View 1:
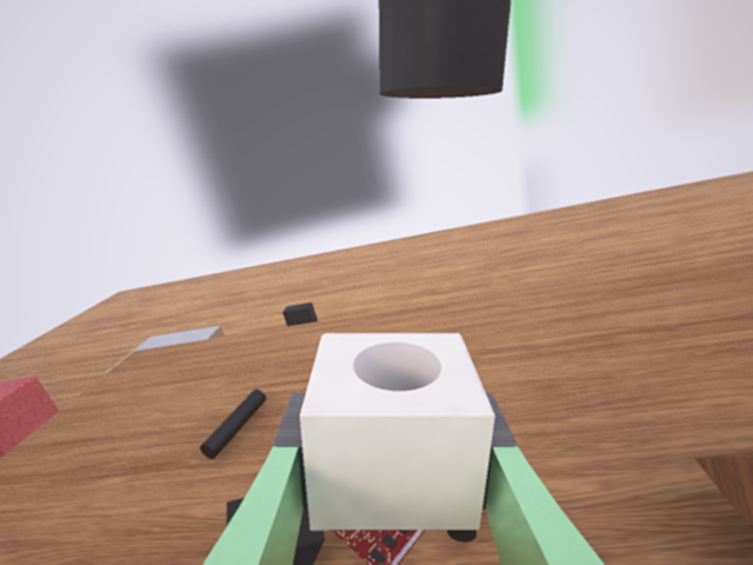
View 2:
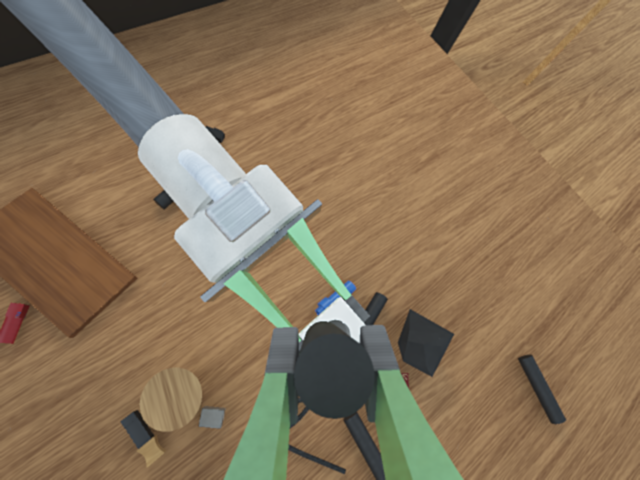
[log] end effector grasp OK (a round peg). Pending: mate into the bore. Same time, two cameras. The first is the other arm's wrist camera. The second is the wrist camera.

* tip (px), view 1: [439, 93]
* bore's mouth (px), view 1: [397, 364]
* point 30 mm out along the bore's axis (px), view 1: [399, 251]
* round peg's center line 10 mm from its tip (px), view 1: [442, 26]
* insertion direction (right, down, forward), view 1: [0.00, 0.93, 0.37]
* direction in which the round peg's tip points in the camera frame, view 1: [0.01, 0.93, 0.37]
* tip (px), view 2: [323, 340]
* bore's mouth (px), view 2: [335, 335]
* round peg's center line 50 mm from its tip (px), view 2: [327, 352]
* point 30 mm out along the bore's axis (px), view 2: [338, 339]
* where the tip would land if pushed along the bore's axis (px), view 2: [321, 331]
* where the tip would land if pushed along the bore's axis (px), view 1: [424, 384]
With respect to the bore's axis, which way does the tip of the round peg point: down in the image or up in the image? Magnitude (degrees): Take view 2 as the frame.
down, 1°
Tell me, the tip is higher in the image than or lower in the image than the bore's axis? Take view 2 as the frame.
higher
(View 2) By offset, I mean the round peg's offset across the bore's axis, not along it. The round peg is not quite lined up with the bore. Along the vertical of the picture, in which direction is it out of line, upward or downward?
Upward
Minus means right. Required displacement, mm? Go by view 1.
6.9 mm
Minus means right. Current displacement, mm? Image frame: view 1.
-6.9 mm
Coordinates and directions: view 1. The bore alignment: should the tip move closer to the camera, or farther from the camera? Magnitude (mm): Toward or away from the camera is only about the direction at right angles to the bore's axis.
farther, 8.1 mm
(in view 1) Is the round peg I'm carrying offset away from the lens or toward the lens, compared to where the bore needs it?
It's offset toward the lens.
